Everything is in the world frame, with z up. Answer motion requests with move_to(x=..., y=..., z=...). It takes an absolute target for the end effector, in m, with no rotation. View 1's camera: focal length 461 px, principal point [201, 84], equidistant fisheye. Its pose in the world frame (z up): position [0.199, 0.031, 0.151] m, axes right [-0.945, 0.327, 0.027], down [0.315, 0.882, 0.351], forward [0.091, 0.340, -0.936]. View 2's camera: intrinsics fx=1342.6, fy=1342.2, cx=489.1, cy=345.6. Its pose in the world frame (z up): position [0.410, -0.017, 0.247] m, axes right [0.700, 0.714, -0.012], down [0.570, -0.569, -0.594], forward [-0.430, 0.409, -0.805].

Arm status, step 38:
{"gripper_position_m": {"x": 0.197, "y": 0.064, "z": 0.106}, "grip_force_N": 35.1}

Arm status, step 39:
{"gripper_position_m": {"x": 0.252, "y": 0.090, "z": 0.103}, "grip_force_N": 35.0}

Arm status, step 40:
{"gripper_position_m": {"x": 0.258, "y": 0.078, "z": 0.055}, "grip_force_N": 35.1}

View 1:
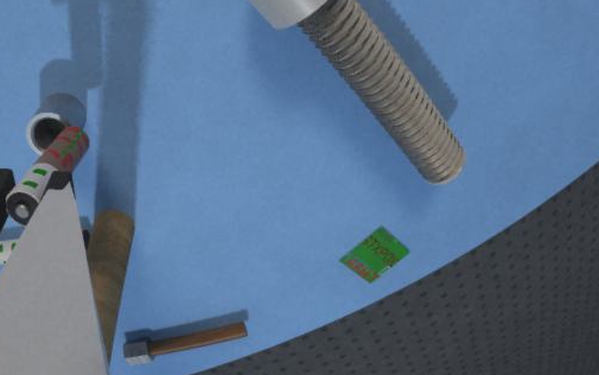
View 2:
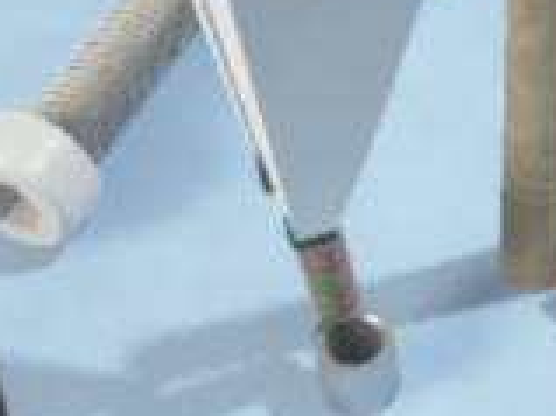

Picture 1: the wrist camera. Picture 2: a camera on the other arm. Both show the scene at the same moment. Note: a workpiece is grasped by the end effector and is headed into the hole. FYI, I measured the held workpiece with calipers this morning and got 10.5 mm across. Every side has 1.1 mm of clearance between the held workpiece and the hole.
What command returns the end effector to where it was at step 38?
move_to(x=0.197, y=0.064, z=0.106)
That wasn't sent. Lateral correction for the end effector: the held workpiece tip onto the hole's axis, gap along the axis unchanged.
move_to(x=0.267, y=0.075, z=0.055)
